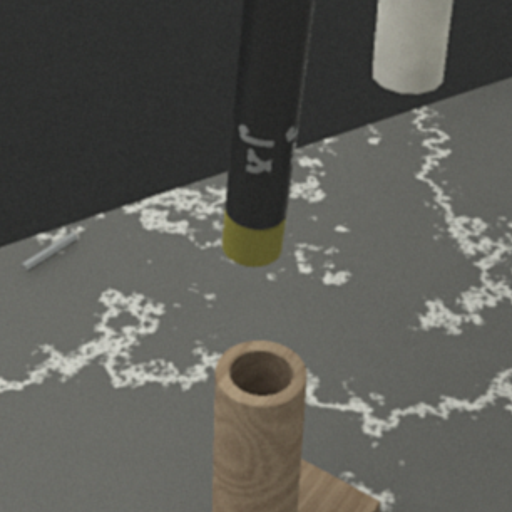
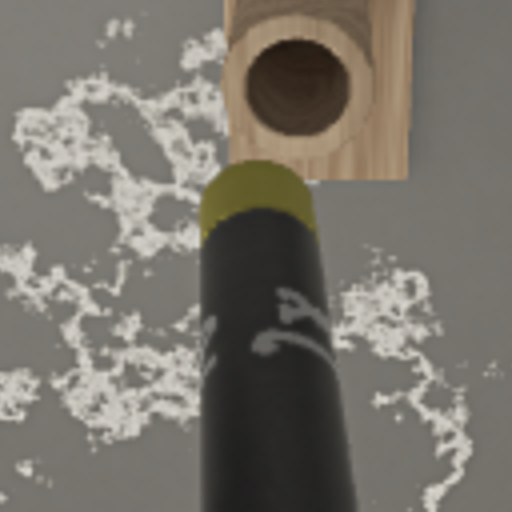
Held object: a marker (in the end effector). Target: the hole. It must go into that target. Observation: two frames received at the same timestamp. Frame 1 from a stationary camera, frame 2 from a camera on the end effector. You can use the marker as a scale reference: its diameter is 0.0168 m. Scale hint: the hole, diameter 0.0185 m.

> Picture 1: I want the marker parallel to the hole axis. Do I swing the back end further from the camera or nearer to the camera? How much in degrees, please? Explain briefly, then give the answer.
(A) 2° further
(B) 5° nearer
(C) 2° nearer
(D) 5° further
If it were straight, the marker would be seen about 52° from end-on
It's seen about 47° from end-on
Its back end leans 52 - 47 = 5° nearer to the camera, so its leading end points further from the camera
So: D

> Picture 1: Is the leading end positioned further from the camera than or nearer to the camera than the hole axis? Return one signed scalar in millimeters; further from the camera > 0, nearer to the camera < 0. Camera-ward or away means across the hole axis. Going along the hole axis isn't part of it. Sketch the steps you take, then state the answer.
Picture 1: leading end at (251, 248), hole at (261, 371)
Picture 2: leading end at (256, 206), hole at (297, 89)
Let g be the gap along the axis, d the offset away from picture 1's camera, and s the offset to the right in picture 1
s ≈ -4.2 mm
In picture 1 it looks 32.6 mm out along the axis: 0.73 g + 0.69 d + 0.01 s = 32.6
In picture 2 it looks 17.3 mm out along the axis: 0.4 g - 0.75 d - 0.54 s = 17.3
Solving: g = 42.3 mm, d = 2.5 mm
So: +2.5

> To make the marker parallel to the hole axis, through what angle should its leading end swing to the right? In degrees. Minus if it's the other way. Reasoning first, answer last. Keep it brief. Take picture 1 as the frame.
Leading end at (251, 248)
50 mm back along its center line: (267, 101)
If it were straight, that would be at (257, 91)
The difference has a component of 10.5 px to the right
At about 3.94 px/mm, that's 10.5 / 3.94 = 2.7 mm
Its back end leans asin(2.7 / 50) = 3° that way, so its leading end points to the left
So: +3
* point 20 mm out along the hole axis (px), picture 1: (263, 318)
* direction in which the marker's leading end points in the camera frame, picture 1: [-0.07, 0.83, 0.55]
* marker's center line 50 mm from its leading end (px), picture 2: (273, 429)
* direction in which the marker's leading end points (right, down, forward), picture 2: [-0.10, -0.59, 0.80]
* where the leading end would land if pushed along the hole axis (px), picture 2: (269, 90)
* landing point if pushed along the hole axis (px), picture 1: (247, 364)

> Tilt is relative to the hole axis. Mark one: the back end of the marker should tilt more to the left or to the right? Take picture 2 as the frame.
left

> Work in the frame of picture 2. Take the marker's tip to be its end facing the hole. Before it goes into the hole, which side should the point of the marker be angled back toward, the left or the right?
It should be angled back toward the right.

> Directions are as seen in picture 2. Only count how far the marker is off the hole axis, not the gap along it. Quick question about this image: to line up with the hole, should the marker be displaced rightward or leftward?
It should be displaced rightward.

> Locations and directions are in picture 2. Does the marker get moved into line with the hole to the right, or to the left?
right
